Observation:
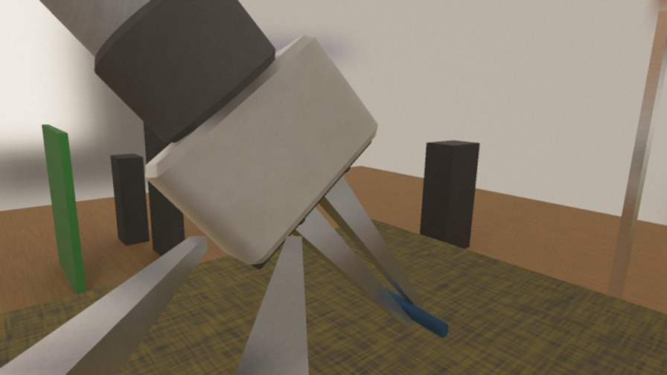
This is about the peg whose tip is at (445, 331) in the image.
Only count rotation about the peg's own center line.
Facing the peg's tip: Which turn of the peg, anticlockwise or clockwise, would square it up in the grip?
anticlockwise
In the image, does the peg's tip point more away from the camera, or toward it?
toward
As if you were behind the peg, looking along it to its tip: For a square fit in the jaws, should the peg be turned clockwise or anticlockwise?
clockwise
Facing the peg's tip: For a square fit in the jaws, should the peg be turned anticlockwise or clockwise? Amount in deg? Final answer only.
anticlockwise, 17.7 degrees
